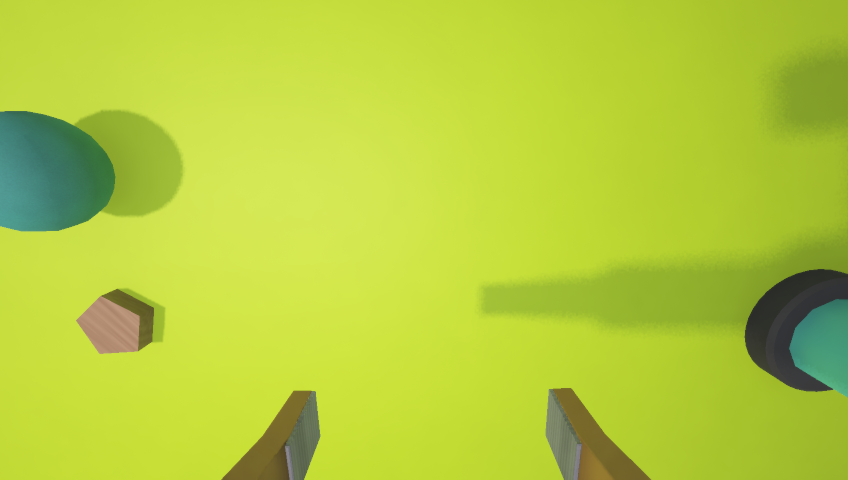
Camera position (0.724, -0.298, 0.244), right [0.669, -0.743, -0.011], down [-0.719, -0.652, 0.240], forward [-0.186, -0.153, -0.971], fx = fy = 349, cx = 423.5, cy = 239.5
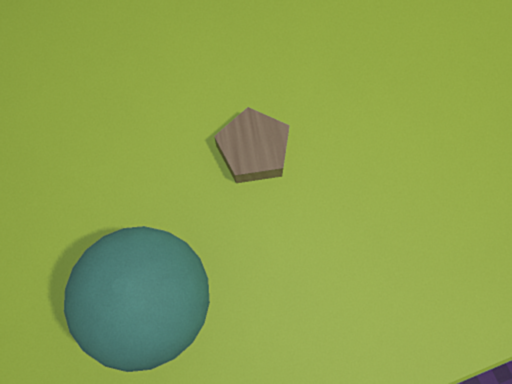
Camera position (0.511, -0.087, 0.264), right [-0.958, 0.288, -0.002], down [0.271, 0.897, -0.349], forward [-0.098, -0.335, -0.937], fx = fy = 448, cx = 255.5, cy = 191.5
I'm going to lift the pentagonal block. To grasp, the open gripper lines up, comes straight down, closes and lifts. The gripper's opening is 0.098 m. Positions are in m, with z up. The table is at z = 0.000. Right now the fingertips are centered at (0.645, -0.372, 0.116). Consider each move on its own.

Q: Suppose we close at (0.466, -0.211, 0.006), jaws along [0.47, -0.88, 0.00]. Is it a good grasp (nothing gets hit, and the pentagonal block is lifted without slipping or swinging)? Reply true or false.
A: true

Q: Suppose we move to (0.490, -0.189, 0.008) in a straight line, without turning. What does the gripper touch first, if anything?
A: Nothing

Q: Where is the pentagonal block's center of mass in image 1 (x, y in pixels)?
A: (118, 323)

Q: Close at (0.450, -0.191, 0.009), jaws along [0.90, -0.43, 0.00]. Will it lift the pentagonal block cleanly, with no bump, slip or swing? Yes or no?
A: No

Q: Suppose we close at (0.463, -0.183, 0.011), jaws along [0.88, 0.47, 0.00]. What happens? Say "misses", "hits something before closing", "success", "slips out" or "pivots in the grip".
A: slips out

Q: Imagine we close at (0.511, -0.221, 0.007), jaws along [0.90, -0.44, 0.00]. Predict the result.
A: A finger hits the pentagonal block on the way in.
